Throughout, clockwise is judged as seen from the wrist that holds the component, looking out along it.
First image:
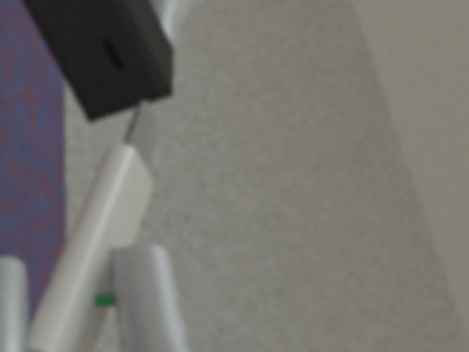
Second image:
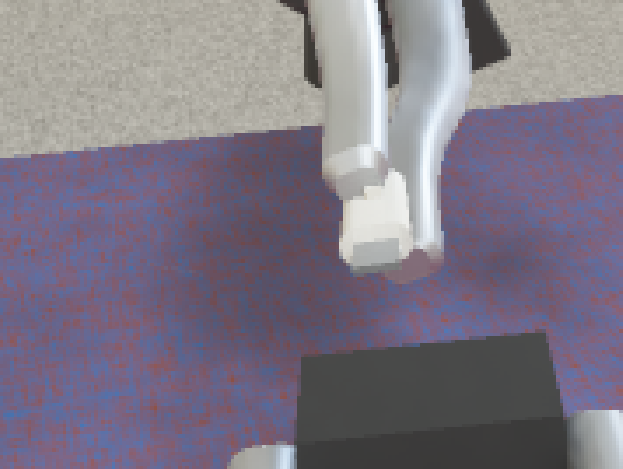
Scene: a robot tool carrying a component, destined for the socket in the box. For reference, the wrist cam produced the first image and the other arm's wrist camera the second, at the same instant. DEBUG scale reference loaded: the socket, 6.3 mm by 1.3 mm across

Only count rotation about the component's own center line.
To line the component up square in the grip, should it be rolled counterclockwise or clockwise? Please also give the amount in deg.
clockwise, 21 degrees
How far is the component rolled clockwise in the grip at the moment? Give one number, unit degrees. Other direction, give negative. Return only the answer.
-21
